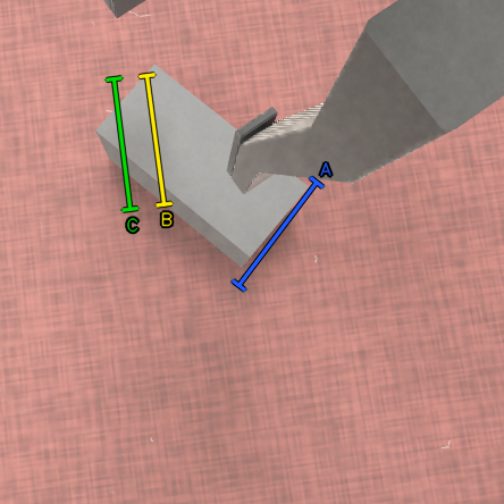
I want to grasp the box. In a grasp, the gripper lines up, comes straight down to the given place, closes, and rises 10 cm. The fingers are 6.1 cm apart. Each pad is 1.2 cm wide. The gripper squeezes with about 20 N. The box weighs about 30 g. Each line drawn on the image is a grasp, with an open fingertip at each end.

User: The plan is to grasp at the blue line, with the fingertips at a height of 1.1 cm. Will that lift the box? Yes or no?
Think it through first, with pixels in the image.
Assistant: Open fingertips: (238, 285) and (316, 182)
Way in: clear.
The fingers overlap it by 2.6 cm from their tips.
Width at the pads: 3.8 cm
Once gripped, the pads press on it head-on.
Weight: about 30 g
Center of mass: (200, 171), 4.2 cm horizontally from the middle of where it's gripped
The pads can hold that.
Answer: Yes
